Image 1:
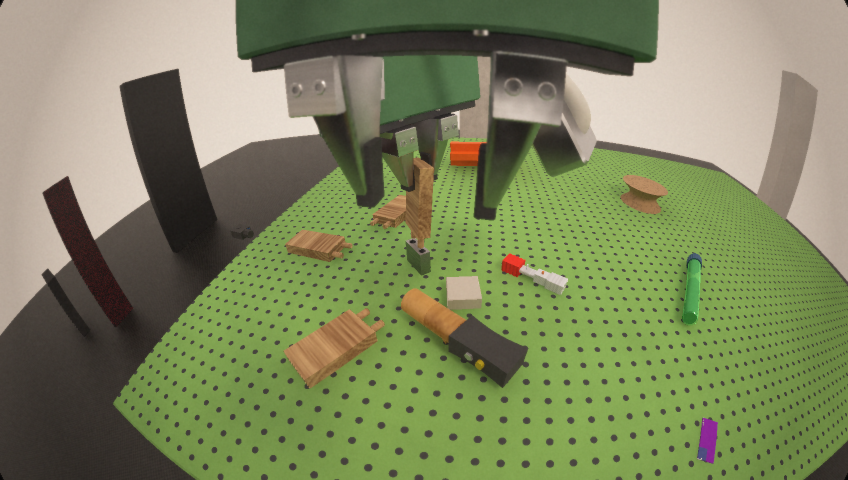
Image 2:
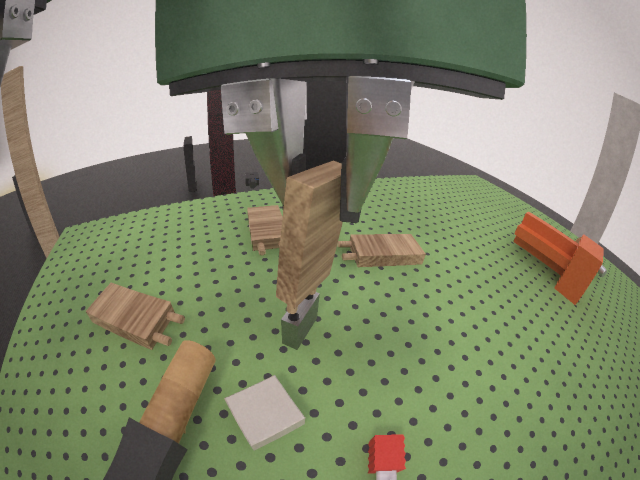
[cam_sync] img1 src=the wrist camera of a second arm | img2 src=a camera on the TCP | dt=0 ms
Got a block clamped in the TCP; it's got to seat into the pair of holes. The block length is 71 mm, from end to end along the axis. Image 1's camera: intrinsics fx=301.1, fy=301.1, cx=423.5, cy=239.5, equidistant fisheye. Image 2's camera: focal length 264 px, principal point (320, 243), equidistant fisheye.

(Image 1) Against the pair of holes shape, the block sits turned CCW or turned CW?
CW

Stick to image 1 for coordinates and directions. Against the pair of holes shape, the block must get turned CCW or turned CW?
CCW

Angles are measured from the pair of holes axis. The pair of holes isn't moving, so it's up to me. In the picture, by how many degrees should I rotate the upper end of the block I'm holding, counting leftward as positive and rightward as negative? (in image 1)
5°

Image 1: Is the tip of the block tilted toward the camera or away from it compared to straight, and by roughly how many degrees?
Toward the camera, 3°

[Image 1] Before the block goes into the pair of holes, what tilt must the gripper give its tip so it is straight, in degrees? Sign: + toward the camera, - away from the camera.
-3°

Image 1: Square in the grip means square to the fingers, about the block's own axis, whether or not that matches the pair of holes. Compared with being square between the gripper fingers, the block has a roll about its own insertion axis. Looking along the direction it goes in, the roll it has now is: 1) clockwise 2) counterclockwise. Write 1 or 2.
1
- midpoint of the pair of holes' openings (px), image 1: (417, 246)
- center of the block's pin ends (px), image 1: (417, 242)
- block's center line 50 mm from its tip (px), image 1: (418, 188)
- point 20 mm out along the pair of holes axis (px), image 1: (415, 226)
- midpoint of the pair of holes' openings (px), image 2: (301, 305)
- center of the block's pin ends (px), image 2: (301, 300)
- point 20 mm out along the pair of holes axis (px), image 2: (302, 278)
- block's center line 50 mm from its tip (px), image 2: (316, 220)
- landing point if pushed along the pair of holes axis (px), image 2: (301, 306)
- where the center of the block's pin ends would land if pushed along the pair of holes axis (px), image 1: (417, 246)
